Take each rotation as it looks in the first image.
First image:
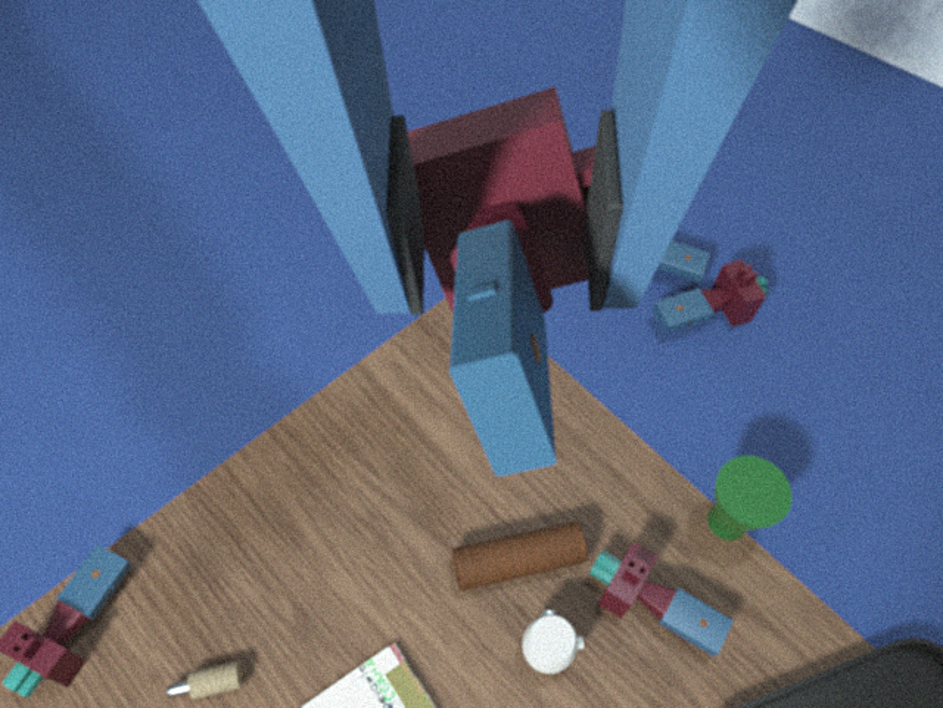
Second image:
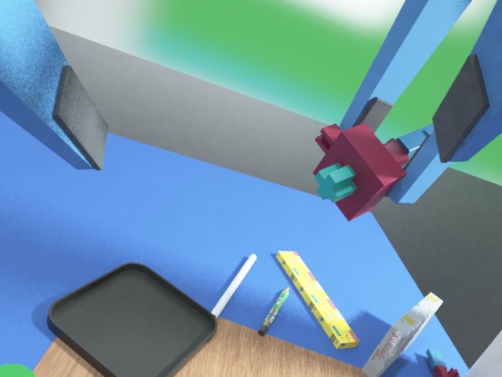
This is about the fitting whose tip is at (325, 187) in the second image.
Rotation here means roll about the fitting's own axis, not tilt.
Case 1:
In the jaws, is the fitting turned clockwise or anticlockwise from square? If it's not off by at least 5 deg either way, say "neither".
anticlockwise
